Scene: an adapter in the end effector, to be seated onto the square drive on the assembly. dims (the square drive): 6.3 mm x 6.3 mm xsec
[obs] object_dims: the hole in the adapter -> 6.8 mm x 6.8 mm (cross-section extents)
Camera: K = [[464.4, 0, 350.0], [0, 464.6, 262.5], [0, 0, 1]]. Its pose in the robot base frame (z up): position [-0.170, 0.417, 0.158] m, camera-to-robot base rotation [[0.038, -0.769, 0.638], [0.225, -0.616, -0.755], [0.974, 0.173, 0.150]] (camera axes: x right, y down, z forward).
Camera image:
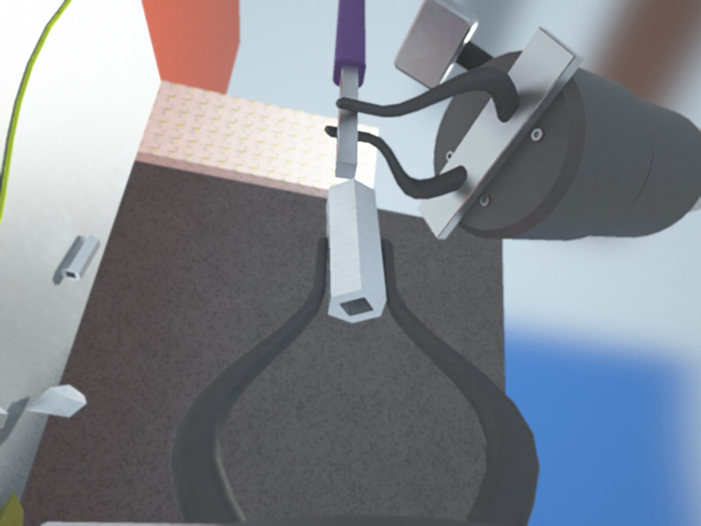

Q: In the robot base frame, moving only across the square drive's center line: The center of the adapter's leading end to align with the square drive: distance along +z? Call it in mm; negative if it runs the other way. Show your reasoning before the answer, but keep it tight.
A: Move right ≈ -1.5 mm, along [0.02, 0.20, 0.98]
Move farther from the camera ≈ -1.8 mm, along [0.00, -0.98, 0.20]
z: -1.5 × 0.98 + -1.8 × 0.2 = -1.8 mm
=> -1.8

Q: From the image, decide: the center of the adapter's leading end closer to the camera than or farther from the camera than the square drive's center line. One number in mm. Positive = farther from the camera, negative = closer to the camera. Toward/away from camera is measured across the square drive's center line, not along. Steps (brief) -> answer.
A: Leading end at [350, 196], square drive at [345, 170]
Gap along the axis ≈ 9.6 mm
Pushed straight on, it lands at [350, 175]
Its miss has a component of 4.5 px farther from the camera
Scale that way ≈ 2.57 px/mm
Offset = 4.5 / 2.57 = 1.8 mm
=> 1.8

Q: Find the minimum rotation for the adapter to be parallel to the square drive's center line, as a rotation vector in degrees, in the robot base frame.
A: [0, -4, -1]

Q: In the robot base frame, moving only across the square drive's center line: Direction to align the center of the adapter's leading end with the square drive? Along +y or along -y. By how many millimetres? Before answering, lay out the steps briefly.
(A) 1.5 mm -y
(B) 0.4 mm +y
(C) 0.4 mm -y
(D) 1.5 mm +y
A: Move right ≈ -1.5 mm, along [0.02, 0.20, 0.98]
Move farther from the camera ≈ -1.8 mm, along [0.00, -0.98, 0.20]
y: -1.5 × 0.2 + -1.8 × -0.98 = 1.5 mm
=> D

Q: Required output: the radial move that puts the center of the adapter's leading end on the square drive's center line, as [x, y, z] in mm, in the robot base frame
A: [0.0, 1.4, -1.8]

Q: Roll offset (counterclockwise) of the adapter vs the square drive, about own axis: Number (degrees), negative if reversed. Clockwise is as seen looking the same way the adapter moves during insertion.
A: 31

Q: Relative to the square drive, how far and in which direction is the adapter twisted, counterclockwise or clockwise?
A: It's twisted 31° counterclockwise.

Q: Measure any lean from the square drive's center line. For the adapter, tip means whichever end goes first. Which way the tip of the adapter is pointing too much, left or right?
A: It points too much to the left.

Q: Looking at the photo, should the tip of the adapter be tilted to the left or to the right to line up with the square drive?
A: To the right.
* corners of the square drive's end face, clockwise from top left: [336, 161], [357, 163], [354, 180], [334, 177]
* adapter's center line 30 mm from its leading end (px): [355, 280]
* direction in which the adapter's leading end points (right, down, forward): [-0.04, -0.79, 0.61]
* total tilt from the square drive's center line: 4 degrees
